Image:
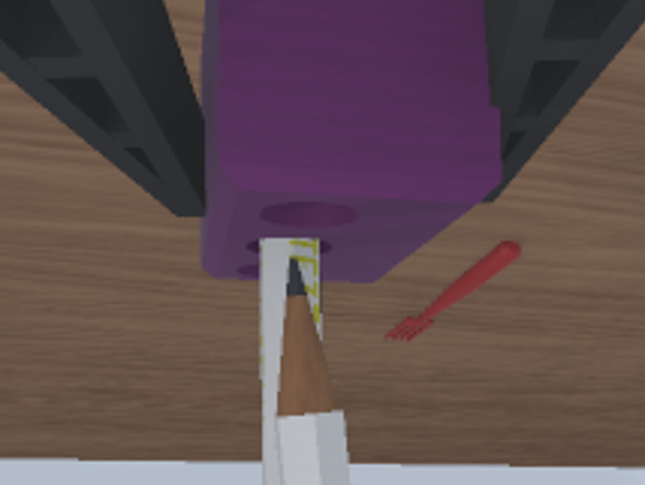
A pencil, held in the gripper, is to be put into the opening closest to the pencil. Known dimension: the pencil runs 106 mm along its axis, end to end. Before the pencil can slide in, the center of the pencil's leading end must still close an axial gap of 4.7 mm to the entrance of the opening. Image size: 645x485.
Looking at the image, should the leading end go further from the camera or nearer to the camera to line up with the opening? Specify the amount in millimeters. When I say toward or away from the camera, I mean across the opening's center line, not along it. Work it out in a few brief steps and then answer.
Leading end at (293, 258), opening at (309, 215)
Gap along the axis ≈ 4.7 mm
Pushed straight in, it lands at (292, 219)
Its miss has a component of 4.0 px further from the camera
Scale that way ≈ 2.13 px/mm
Offset = 4.0 / 2.13 = 1.9 mm
Answer: 1.9 mm nearer
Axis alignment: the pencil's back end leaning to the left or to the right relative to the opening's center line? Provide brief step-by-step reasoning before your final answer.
Leading end at (293, 258)
20 mm back along its center line: (309, 427)
If it were straight, that would be at (295, 428)
The difference has a component of 14.0 px to the right
At about 8.65 px/mm, that's 14.0 / 8.65 = 1.6 mm
Its back end leans asin(1.6 / 20) = 5° that way, so its leading end points to the left
Answer: right
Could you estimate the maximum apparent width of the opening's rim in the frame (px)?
103
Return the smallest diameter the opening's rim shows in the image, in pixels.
26
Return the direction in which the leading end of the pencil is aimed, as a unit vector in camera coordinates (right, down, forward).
[-0.10, -0.99, 0.03]
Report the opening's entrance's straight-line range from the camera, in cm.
10.1 cm
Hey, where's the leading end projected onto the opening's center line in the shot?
(310, 255)
